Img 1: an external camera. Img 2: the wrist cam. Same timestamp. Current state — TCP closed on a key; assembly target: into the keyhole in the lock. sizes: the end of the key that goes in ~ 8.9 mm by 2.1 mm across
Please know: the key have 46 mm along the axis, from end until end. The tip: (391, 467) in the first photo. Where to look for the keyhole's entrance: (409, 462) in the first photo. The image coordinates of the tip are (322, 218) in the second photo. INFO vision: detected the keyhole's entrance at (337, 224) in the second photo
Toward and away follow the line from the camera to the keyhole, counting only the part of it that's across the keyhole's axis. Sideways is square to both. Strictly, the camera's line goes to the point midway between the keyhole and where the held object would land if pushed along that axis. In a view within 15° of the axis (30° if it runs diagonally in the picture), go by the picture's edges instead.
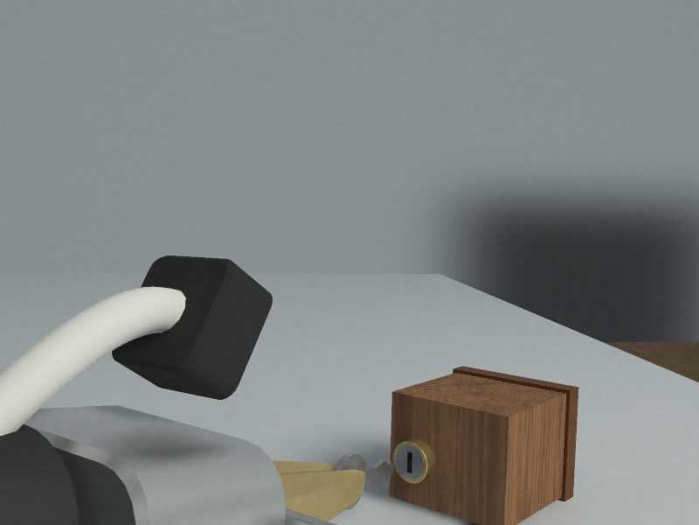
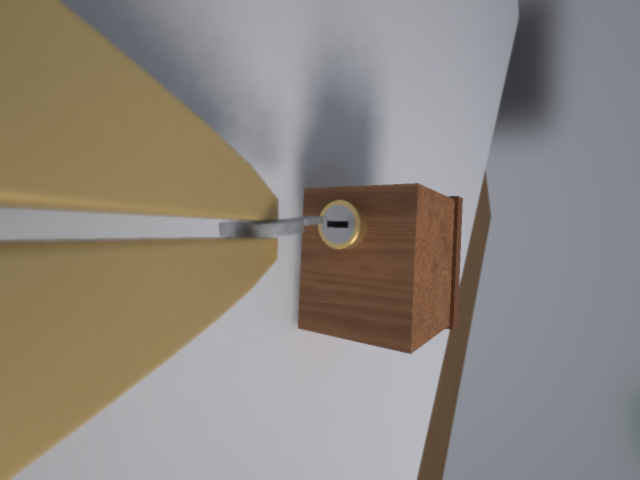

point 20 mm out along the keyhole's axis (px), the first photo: (382, 473)
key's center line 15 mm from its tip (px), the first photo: (374, 473)
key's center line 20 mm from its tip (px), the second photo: (292, 222)
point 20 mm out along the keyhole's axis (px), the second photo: (306, 221)
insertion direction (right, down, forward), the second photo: [0.56, 0.03, 0.83]
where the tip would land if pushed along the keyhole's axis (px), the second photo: (338, 220)
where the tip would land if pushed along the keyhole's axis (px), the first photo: (407, 461)
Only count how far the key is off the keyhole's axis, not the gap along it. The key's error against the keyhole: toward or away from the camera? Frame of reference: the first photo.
Away
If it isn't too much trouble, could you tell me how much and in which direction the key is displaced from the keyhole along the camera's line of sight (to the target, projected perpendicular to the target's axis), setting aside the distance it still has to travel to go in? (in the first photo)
1 mm away from the camera
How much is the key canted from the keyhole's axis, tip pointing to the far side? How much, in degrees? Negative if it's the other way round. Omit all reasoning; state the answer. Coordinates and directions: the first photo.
10
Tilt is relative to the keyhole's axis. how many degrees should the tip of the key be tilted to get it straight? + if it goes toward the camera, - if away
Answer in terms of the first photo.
+10°
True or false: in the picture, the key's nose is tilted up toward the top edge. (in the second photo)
True
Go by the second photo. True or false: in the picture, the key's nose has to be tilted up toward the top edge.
False
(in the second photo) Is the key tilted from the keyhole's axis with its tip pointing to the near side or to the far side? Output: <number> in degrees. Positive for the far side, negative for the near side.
8
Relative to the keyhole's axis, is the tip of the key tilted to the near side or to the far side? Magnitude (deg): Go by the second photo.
8° to the far side
